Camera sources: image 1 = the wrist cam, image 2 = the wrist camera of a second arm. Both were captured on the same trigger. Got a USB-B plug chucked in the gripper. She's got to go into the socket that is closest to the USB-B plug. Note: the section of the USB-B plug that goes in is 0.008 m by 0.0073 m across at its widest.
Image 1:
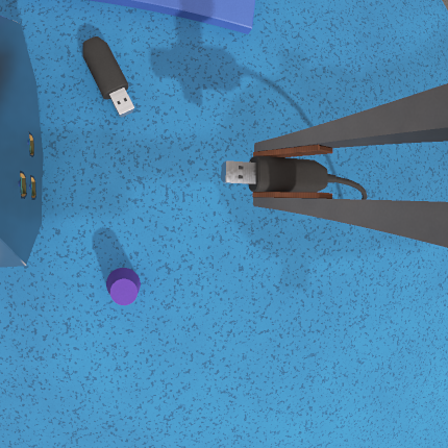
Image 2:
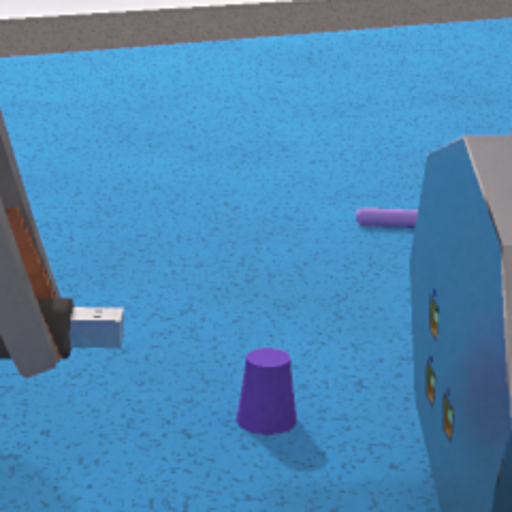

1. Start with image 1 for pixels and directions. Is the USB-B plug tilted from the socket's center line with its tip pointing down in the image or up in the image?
up
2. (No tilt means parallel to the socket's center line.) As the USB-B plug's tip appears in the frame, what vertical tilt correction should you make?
Tip tilted down
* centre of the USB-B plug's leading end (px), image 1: (223, 172)
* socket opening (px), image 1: (23, 185)
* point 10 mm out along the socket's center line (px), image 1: (49, 183)
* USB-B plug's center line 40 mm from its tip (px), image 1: (315, 177)
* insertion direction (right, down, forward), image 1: [-0.99, 0.07, -0.10]
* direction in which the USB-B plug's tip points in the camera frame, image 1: [-0.99, -0.02, -0.10]
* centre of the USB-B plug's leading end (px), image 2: (122, 329)
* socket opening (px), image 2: (433, 318)
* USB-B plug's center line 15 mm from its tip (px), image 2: (58, 328)
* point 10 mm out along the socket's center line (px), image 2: (393, 319)
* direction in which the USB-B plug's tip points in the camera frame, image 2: [1.00, 0.02, 0.05]
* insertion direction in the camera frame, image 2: [0.99, 0.00, 0.14]
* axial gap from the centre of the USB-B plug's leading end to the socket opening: 75.0 mm
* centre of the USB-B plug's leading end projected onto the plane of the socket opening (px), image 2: (433, 321)
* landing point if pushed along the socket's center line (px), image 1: (23, 185)
